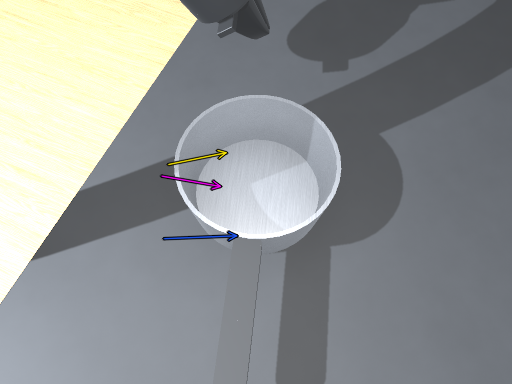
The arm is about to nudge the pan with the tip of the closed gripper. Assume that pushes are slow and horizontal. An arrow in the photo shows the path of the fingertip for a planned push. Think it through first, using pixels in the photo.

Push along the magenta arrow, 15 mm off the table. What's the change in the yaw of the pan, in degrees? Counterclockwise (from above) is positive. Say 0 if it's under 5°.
Center of mass: (256, 188)
Path: (161, 176) to (220, 186)
The line of the push goes through the center of mass.
That leaves almost no lever to turn it.
Answer: 0
